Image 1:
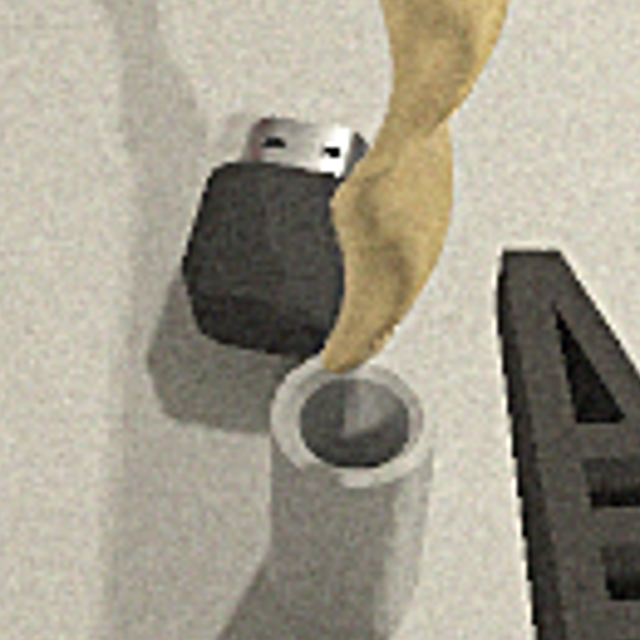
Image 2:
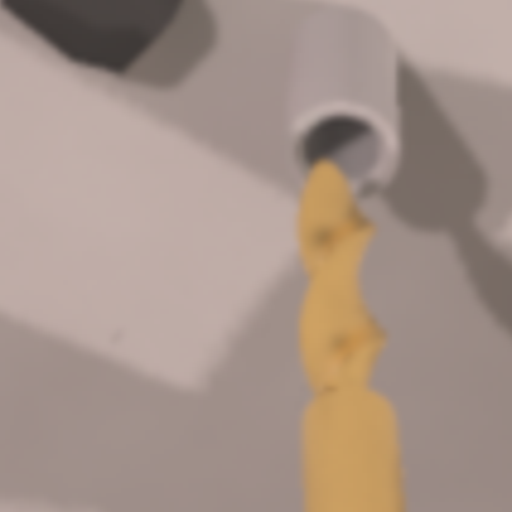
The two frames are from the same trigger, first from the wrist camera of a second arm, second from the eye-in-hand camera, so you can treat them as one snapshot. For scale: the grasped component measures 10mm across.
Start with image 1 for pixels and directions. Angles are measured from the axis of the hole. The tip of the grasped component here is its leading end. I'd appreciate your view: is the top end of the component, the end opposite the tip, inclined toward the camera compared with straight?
No
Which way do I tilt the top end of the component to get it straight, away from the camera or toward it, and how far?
Toward the camera, 2 degrees
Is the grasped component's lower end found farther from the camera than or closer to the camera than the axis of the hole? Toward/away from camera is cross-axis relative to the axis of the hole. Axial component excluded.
Farther
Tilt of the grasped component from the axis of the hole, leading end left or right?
Left
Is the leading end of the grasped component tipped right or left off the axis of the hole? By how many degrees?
Left, 6 degrees
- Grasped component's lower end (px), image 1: [359, 338]
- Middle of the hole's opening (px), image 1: [355, 416]
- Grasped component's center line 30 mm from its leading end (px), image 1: [418, 95]
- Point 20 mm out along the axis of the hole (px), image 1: [365, 278]
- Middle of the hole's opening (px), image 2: [341, 153]
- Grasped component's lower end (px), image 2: [334, 194]
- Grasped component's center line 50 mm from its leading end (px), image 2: [349, 417]
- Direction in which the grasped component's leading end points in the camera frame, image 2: [-0.07, -0.64, 0.77]
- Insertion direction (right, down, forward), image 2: [-0.03, -0.72, 0.70]
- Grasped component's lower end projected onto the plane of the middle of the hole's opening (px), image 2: [335, 150]
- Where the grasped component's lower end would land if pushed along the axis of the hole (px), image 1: [354, 407]
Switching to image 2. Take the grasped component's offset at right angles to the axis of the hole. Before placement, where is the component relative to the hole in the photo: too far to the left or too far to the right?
It's too far to the left.
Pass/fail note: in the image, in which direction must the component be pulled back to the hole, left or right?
Right
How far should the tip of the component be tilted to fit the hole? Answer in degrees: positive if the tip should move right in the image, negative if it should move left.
+2°
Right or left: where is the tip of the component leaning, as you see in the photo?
left
